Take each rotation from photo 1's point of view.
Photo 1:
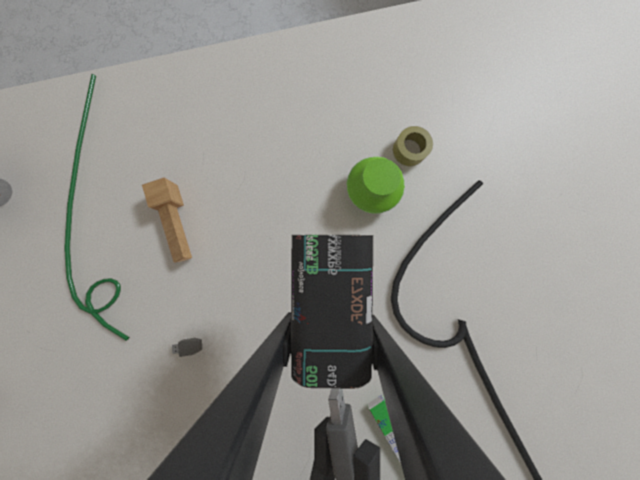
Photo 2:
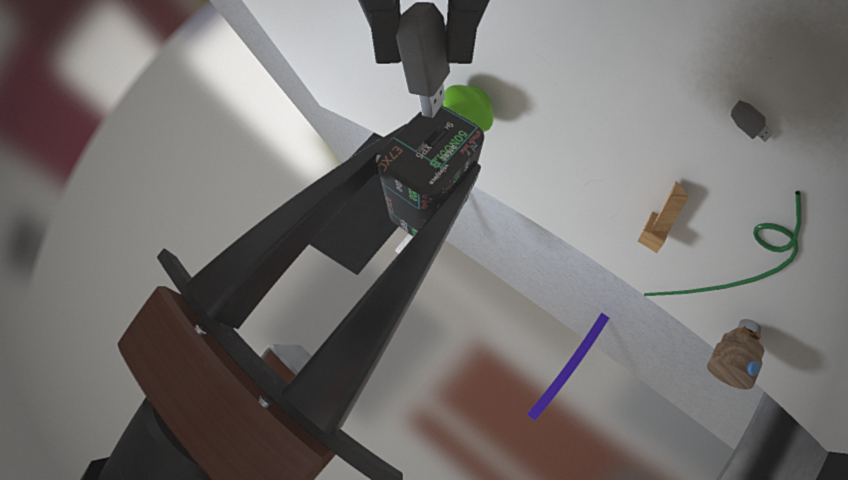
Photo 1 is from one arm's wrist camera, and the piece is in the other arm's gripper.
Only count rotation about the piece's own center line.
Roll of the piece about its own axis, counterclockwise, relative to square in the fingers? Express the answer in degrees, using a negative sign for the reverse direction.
25
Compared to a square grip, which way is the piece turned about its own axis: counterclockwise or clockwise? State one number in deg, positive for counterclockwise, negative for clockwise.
25
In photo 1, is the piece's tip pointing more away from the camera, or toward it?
Toward
